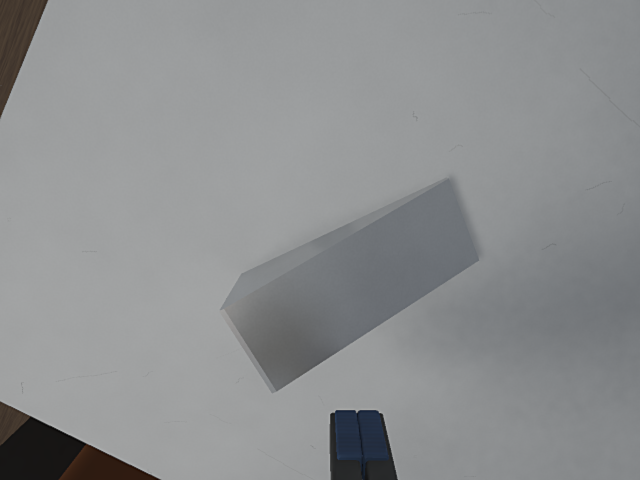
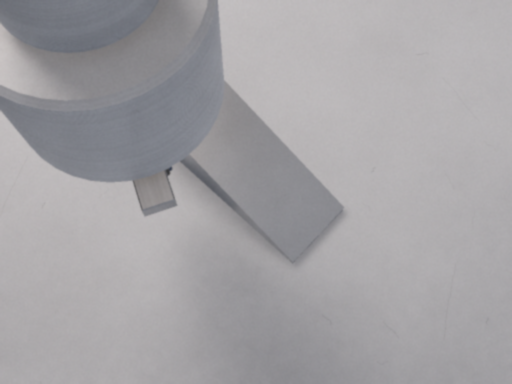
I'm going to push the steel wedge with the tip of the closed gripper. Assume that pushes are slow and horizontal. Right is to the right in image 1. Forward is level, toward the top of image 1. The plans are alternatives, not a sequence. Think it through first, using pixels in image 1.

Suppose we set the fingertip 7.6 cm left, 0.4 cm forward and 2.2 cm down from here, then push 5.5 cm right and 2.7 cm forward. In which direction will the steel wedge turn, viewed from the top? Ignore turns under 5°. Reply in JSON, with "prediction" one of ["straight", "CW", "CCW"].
Center of mass: [331, 289]
Path: [166, 375] to [297, 317]
Looking along the push, its line passes 0.1 cm right of the center of mass.
That leaves almost no lever to turn it.
Answer: {"prediction": "straight"}

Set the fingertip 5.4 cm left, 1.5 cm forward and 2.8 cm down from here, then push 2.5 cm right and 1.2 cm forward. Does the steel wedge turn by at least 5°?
Center of mass: [331, 289]
Path: [220, 343] to [278, 318]
Looking along the push, its line passes 0.1 cm right of the center of mass.
That leaves almost no lever to turn it.
Answer: No

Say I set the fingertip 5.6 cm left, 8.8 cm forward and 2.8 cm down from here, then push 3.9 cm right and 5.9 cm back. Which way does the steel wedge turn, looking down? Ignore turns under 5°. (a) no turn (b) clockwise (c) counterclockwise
Center of mass: [331, 289]
Path: [198, 168] to [307, 314]
Looking along the push, its line passes 1.3 cm right of the center of mass.
Pushing on the right turns it counterclockwise.
Answer: c

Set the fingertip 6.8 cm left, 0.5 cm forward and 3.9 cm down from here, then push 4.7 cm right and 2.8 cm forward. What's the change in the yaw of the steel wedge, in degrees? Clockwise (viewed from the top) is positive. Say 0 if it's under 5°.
Center of mass: [331, 289]
Path: [200, 348] to [301, 293]
Looking along the push, its line passes 0.2 cm left of the center of mass.
That leaves almost no lever to turn it.
Answer: 0

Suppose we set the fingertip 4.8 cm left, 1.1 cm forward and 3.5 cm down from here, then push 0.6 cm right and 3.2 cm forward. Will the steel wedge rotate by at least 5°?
Center of mass: [331, 289]
Path: [241, 341] to [251, 275]
Looking along the push, its line passes 3.4 cm left of the center of mass.
Pushing on the left turns it clockwise.
Answer: Yes.
